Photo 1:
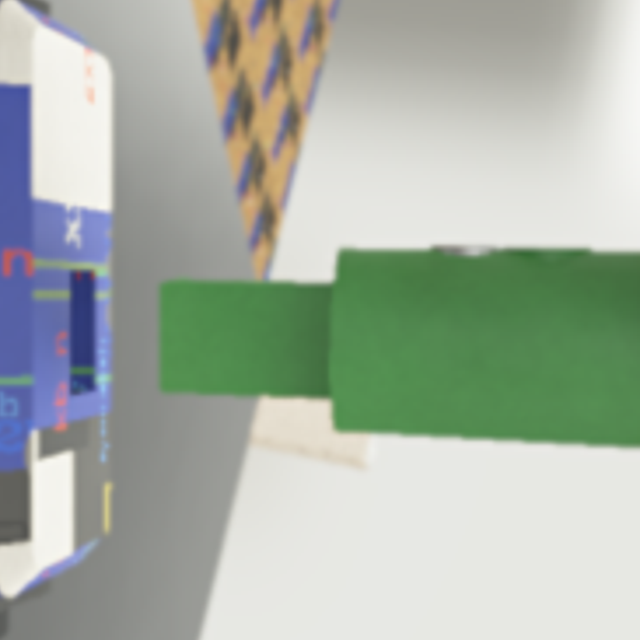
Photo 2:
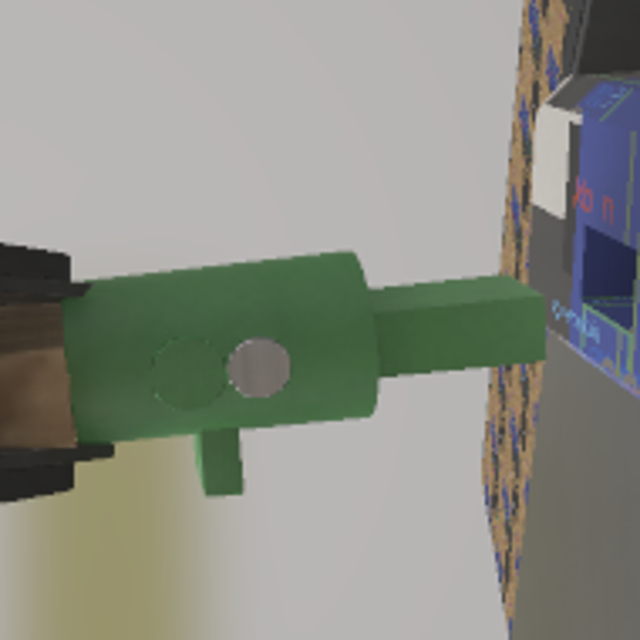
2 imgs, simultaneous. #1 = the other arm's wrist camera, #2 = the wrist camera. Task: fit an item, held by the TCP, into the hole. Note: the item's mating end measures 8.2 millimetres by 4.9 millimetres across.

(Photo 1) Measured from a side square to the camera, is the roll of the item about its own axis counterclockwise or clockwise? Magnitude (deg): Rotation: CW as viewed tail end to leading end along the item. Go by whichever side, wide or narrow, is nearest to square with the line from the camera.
Counterclockwise, 4°

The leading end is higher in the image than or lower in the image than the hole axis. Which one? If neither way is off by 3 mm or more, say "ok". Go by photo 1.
ok

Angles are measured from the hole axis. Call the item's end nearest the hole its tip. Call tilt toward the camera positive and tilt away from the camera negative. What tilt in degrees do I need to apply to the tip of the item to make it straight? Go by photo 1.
-4°

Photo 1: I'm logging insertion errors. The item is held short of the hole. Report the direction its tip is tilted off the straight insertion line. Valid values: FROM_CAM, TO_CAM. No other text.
TO_CAM

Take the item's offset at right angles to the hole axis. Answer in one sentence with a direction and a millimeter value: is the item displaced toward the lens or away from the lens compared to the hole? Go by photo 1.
It is displaced 2.7 mm away from the lens.

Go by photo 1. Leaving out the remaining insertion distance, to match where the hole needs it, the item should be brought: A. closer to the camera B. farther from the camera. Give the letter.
A
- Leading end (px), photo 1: (165, 334)
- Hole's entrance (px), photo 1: (83, 331)
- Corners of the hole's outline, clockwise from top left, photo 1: (70, 268), (95, 270), (95, 391), (70, 396)
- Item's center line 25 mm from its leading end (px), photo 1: (533, 346)
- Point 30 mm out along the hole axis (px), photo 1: (524, 336)
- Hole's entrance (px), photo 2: (607, 276)
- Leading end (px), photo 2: (527, 315)
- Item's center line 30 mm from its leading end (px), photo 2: (124, 358)
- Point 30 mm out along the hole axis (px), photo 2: (194, 299)
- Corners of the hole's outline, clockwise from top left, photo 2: (585, 224), (637, 250), (631, 333), (580, 300)
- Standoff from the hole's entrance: 5.5 mm
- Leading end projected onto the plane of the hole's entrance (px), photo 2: (604, 311)
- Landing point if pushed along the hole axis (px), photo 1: (94, 333)
